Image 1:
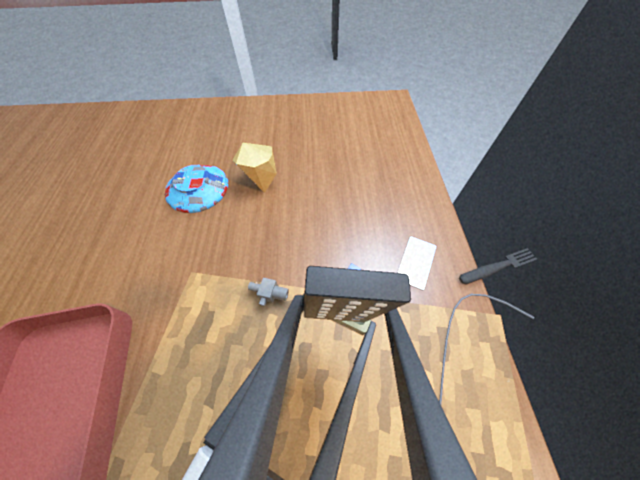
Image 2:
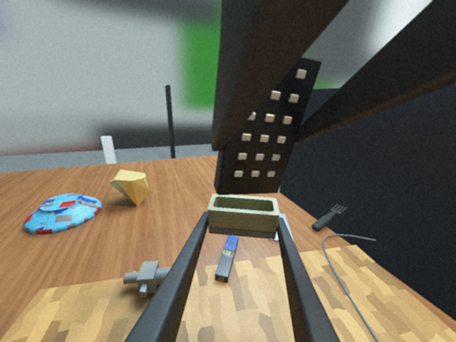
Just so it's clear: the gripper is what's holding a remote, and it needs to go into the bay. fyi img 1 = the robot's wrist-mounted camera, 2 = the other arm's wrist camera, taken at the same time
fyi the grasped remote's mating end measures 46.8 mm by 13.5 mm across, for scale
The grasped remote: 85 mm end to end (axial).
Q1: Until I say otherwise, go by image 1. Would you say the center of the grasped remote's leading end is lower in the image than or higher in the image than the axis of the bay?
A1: lower
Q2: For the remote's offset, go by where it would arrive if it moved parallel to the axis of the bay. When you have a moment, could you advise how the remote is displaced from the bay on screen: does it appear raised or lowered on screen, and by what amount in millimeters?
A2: Lowered, 9 mm
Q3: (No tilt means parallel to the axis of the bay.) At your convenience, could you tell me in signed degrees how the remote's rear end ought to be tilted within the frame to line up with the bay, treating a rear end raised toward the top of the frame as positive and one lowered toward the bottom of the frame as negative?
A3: +3.2°
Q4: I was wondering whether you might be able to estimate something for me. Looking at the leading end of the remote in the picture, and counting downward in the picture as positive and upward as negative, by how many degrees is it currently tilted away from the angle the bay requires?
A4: -3.2°
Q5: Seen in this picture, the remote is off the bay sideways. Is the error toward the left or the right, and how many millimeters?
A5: Toward the left, 3 mm
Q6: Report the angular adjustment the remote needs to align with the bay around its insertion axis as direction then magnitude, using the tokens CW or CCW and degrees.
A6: CW 22.4
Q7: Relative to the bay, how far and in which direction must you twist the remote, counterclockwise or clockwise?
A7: Twist it 22.4° clockwise.
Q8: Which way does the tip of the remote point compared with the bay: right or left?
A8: Left
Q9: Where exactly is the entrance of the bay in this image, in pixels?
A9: [339, 304]
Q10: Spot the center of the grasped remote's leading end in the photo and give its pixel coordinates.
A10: [335, 311]
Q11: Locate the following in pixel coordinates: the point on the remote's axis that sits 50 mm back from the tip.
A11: [346, 298]
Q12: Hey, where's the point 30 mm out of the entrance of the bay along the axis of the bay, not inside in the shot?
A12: [338, 295]
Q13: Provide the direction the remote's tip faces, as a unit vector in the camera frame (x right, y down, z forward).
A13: [-0.06, 0.39, 0.92]
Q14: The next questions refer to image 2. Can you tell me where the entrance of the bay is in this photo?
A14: [243, 203]
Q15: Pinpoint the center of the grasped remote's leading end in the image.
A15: [246, 189]
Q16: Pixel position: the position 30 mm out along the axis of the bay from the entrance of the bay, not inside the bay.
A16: [245, 171]
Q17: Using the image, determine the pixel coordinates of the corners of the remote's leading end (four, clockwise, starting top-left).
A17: [214, 185], [269, 184], [277, 193], [217, 195]
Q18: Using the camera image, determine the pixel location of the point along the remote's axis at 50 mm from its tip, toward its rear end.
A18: [262, 120]
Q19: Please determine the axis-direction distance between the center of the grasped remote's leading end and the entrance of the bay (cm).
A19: 2.0 cm
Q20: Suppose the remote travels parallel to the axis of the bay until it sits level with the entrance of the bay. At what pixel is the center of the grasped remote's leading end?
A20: [244, 211]
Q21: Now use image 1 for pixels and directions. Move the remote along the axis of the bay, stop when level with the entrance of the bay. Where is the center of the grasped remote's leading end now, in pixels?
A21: [335, 315]
